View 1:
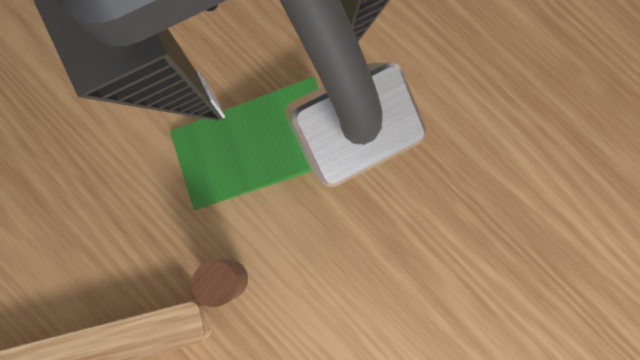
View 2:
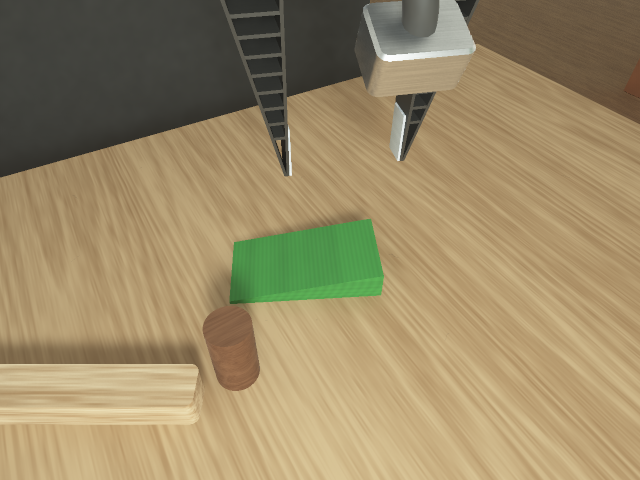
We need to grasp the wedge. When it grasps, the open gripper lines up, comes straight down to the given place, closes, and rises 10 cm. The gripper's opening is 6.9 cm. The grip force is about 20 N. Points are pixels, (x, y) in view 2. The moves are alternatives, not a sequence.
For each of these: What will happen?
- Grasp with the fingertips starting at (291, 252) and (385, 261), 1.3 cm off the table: It slips out of the fingers as they lift.
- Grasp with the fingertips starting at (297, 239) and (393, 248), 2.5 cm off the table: The fingers miss it, and close on air.
